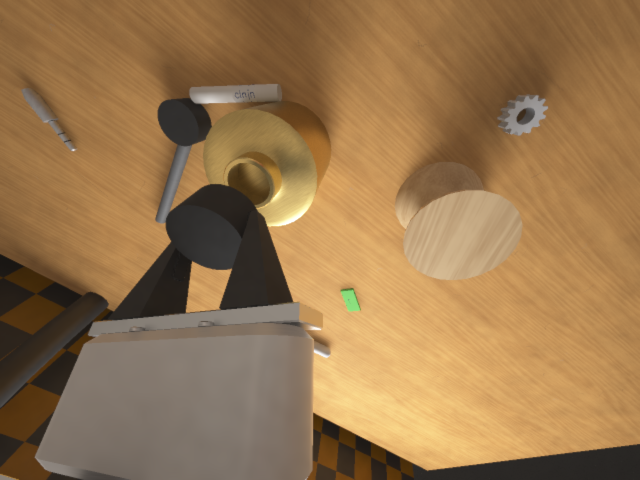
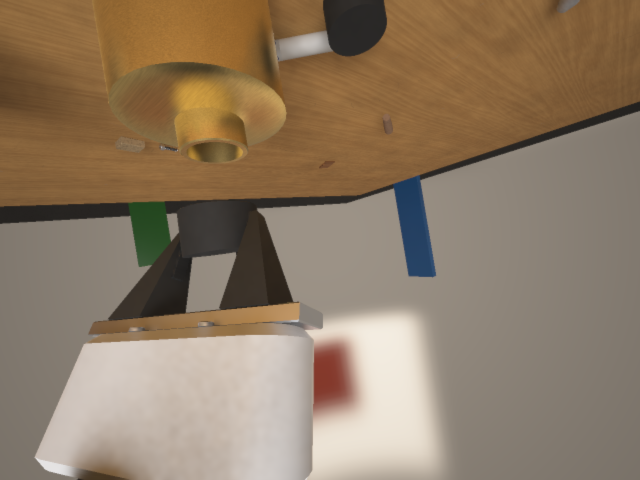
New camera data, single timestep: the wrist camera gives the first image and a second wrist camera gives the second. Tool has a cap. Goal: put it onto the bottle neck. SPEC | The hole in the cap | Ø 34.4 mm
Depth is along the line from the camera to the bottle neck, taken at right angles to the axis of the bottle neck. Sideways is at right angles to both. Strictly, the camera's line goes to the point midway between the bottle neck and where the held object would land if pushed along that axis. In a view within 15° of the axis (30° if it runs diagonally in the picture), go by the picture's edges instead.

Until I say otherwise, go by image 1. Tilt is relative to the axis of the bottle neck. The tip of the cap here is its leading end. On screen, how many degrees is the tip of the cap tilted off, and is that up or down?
3°, up

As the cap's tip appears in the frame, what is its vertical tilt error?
Tip tilted up

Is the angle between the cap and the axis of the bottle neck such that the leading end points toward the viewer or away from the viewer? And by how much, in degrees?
Toward, 2°

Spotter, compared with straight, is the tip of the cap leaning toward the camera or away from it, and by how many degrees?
Toward the camera, 2°
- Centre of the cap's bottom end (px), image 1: [227, 216]
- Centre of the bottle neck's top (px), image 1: [248, 185]
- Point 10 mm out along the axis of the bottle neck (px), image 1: [241, 191]
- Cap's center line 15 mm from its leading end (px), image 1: [212, 232]
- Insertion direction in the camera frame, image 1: [0.16, -0.54, 0.83]
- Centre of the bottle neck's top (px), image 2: [215, 153]
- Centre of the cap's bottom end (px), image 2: [219, 210]
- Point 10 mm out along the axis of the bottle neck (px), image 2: [219, 171]
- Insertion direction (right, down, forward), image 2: [-0.16, -0.99, 0.00]
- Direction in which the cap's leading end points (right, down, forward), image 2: [-0.16, -0.98, 0.07]
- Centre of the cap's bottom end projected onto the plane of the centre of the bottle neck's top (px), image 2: [209, 149]
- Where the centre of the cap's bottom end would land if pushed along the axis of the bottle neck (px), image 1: [251, 193]

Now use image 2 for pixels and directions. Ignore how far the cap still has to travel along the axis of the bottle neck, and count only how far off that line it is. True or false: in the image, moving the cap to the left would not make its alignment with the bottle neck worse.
False
